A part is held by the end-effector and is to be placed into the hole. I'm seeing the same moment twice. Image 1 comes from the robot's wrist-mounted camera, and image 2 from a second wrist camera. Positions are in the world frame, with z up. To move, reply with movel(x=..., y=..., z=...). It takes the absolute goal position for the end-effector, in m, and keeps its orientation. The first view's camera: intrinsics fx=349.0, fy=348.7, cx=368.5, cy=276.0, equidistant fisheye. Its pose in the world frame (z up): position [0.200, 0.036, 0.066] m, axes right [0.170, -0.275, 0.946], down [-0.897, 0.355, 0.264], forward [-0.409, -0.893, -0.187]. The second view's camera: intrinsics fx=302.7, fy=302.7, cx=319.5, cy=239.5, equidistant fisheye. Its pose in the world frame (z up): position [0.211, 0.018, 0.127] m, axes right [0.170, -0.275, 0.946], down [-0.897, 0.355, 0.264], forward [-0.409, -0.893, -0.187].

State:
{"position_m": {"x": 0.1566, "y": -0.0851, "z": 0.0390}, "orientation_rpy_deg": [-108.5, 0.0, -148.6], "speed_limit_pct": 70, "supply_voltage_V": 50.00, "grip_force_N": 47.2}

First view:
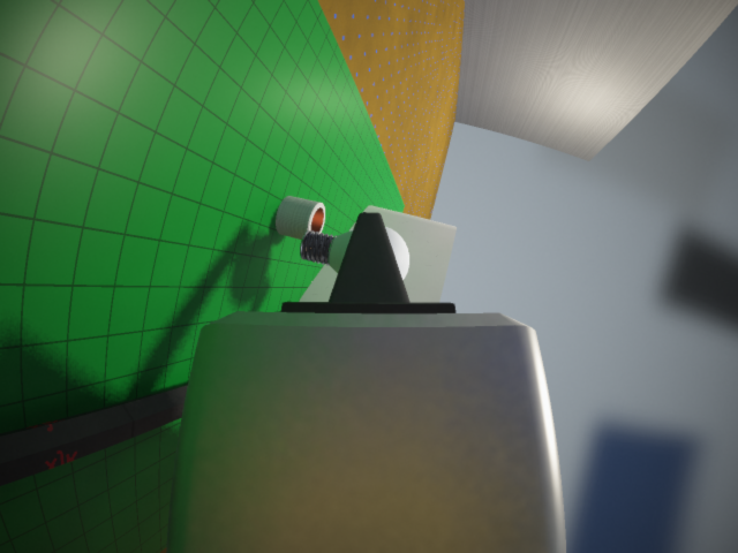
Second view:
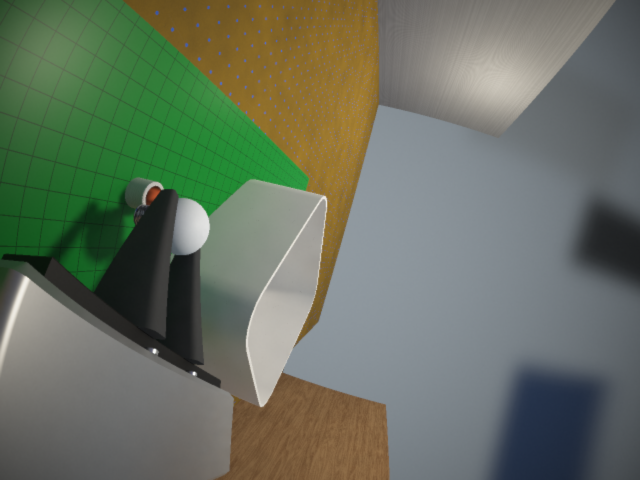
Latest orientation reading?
[-108.5, 0.0, -148.6]
